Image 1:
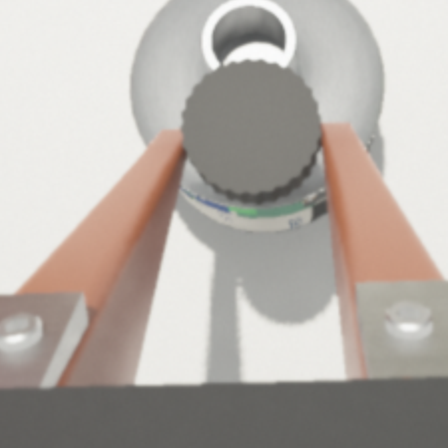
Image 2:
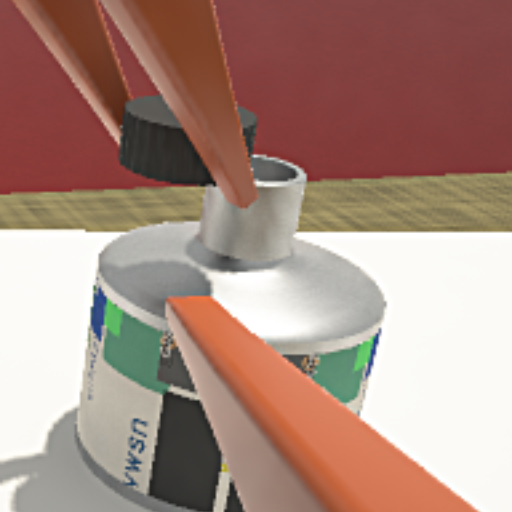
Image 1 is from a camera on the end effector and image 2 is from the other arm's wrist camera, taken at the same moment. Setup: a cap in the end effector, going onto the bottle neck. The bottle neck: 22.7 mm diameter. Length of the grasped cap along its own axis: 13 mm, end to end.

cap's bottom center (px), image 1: (255, 139)
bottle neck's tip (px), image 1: (248, 39)
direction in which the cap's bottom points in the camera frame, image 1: [0.07, 0.30, 0.95]
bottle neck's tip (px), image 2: (258, 168)
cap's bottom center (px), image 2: (182, 165)
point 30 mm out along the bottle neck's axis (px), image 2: (280, 44)
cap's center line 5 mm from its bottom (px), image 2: (185, 144)
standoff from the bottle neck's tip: 4.3 mm
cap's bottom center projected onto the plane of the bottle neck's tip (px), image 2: (180, 183)
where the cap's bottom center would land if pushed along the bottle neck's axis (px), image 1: (256, 143)

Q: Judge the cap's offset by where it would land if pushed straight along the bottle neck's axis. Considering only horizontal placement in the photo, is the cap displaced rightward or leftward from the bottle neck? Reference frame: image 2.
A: It's displaced leftward.

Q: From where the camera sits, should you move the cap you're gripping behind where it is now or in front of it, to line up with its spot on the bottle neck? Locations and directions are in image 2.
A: Behind

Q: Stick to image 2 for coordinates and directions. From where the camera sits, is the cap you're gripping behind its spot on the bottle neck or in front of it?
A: In front

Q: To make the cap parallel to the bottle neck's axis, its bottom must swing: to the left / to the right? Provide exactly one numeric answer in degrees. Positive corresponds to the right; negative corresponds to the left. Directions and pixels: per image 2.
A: -1
